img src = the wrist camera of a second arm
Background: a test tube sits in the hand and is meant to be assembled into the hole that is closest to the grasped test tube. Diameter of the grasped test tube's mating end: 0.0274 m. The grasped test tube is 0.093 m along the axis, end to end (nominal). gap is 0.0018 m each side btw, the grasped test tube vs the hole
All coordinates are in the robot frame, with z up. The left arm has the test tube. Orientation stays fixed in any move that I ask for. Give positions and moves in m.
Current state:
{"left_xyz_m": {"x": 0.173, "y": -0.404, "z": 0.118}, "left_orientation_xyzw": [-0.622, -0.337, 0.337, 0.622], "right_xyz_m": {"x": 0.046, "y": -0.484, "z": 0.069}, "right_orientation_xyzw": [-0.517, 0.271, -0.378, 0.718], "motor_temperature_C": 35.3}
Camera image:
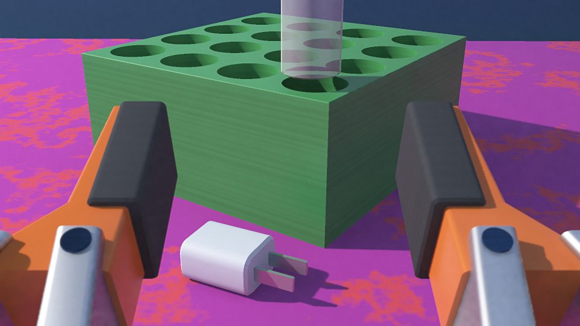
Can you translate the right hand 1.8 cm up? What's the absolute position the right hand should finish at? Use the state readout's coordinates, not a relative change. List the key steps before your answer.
Now at {"x": 0.046, "y": -0.484, "z": 0.069}
Move by {"x": 0.000, "y": 0.000, "z": 0.018}
x: 0.046 + 0.000 = 0.046
y: -0.484 + 0.000 = -0.484
z: 0.069 + 0.018 = 0.087
Answer: {"x": 0.046, "y": -0.484, "z": 0.087}
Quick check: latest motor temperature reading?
35.3 C
